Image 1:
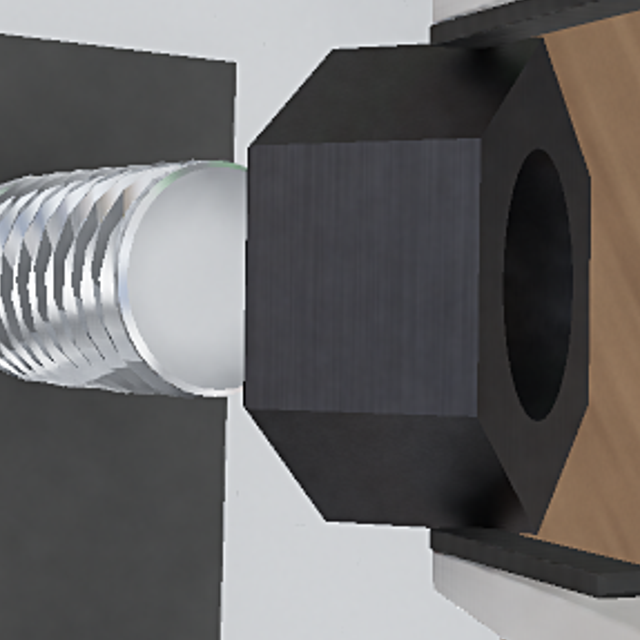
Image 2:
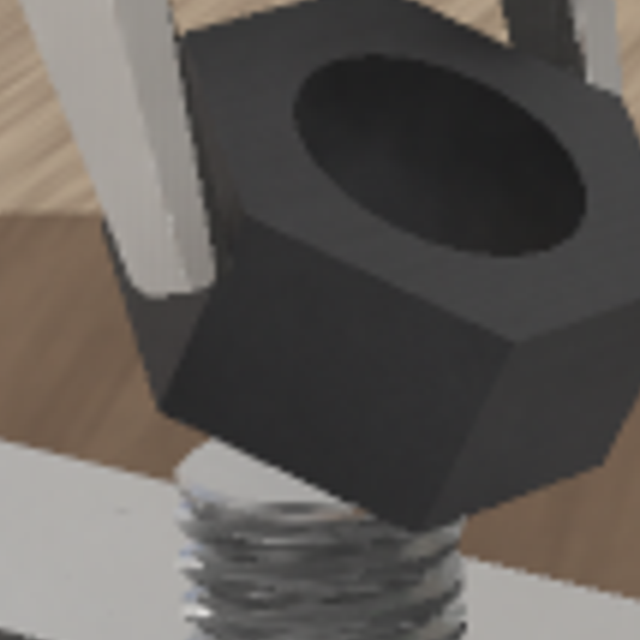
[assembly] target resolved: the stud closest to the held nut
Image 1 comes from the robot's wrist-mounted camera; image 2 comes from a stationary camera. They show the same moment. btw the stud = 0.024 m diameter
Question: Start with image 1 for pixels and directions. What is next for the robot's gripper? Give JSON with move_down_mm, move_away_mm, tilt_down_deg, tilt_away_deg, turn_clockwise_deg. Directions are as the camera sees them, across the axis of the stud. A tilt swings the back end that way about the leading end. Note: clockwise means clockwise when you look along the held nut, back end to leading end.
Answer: {"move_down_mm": -0.6, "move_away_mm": -4.6, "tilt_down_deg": 0, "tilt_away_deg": -31, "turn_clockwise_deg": 0}
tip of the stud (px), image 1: (222, 278)
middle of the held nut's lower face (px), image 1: (325, 284)
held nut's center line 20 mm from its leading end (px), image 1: (535, 284)
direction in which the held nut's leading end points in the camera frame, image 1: [-0.90, 0.00, 0.44]
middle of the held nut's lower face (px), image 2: (348, 347)
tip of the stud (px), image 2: (316, 460)
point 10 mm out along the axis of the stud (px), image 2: (309, 342)
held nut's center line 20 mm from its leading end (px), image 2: (439, 157)
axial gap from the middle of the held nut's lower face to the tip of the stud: 10.5 mm
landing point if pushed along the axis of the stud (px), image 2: (355, 471)
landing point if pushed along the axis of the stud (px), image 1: (260, 284)
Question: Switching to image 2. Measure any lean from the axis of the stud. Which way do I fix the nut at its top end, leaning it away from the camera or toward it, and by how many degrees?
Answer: Away from the camera, 22°
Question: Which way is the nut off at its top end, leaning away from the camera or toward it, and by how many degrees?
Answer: Toward the camera, 22°
